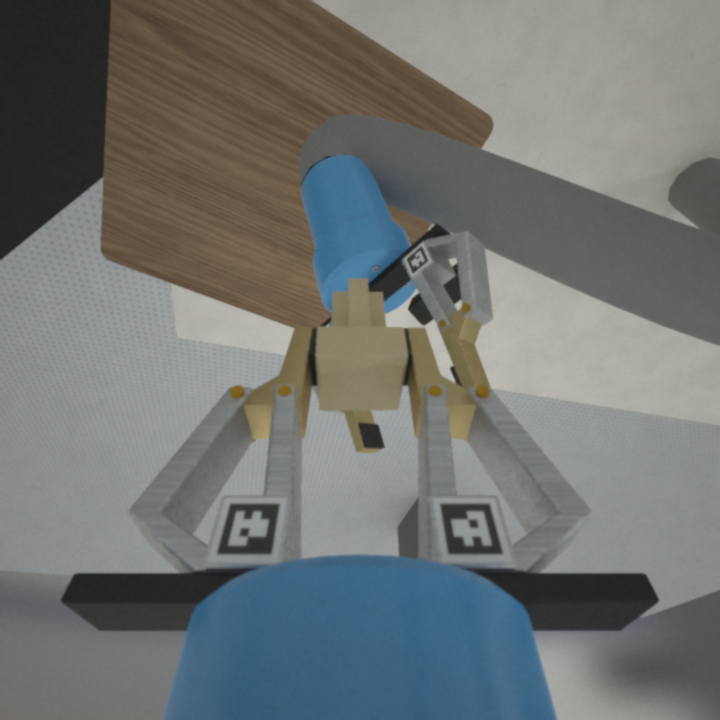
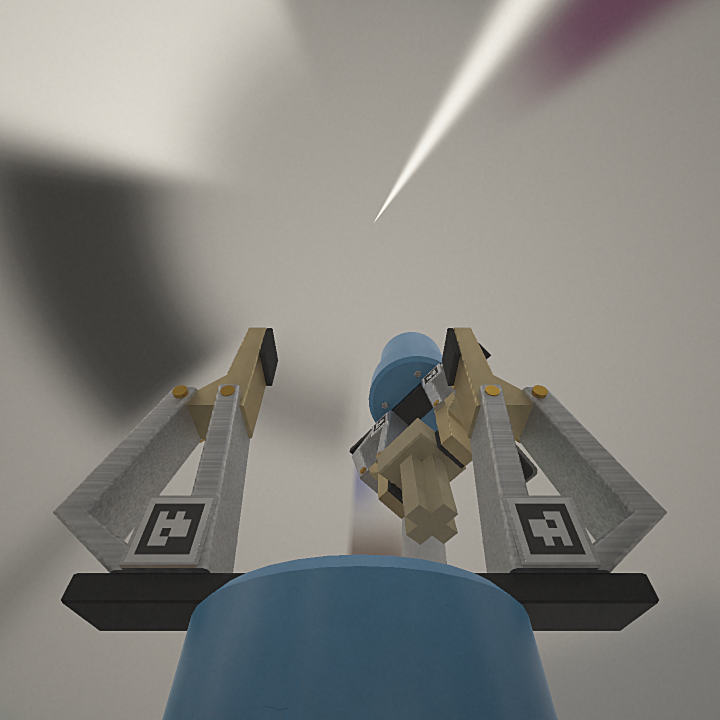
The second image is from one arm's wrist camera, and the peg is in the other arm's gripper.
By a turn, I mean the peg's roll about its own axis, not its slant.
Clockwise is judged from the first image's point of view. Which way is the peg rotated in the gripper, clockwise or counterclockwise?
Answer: Clockwise

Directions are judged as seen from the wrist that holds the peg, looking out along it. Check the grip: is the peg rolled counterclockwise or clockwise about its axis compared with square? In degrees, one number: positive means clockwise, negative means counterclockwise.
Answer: 2
